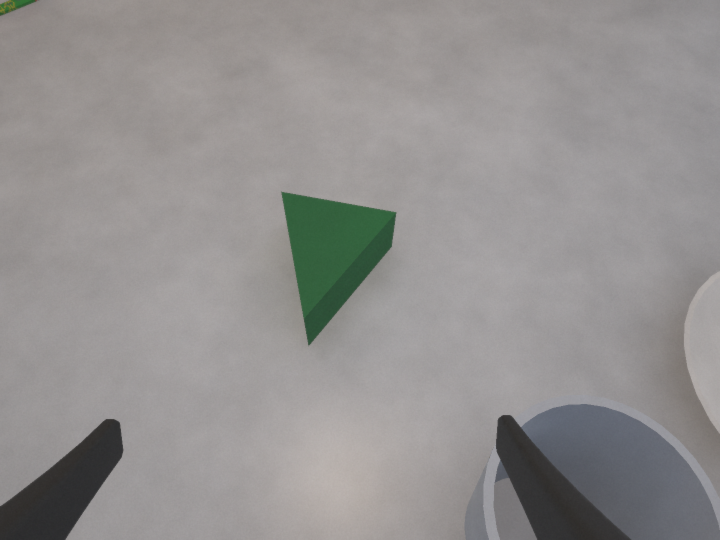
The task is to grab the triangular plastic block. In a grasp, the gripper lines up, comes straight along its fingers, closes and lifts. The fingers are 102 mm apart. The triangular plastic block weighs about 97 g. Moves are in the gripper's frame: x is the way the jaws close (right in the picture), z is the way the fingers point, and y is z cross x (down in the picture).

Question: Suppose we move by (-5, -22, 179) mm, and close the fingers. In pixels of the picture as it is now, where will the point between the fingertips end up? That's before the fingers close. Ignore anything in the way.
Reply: (322, 237)

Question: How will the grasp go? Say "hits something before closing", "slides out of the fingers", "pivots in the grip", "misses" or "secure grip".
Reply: secure grip

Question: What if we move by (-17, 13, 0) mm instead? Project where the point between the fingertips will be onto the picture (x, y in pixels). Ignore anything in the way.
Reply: (249, 476)

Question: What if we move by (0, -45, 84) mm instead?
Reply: (323, 224)

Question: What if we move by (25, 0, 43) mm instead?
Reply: (388, 365)

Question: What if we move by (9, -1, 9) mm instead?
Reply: (345, 413)
